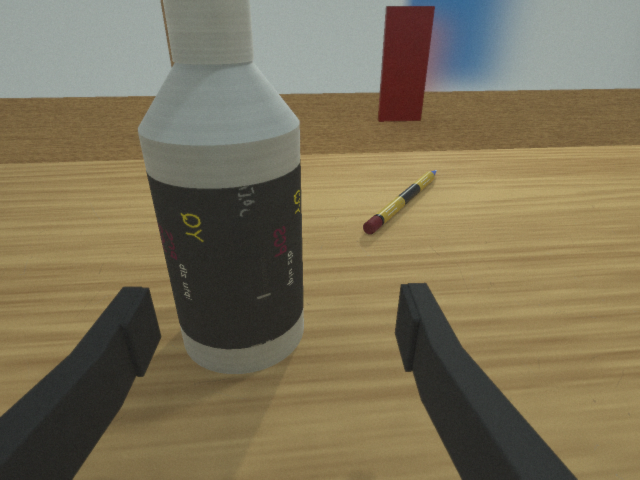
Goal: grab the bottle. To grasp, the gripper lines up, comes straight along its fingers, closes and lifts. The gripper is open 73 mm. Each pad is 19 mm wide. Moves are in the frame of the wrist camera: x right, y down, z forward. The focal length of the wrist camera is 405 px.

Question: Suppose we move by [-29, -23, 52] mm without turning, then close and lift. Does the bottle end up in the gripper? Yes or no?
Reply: Yes

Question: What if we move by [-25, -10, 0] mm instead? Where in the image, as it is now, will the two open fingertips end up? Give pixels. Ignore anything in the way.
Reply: [72, 279] and [315, 276]

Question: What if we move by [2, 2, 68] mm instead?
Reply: [219, 290] and [374, 288]

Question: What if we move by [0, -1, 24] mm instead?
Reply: [183, 296] and [384, 294]

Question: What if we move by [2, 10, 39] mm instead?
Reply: [200, 318] and [383, 316]

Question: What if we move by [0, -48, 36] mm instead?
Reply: [193, 173] and [379, 172]

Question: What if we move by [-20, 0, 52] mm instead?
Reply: [157, 290] and [328, 288]

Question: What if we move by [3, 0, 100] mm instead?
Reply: [235, 279] and [367, 278]

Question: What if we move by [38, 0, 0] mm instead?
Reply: [281, 312] and [520, 308]
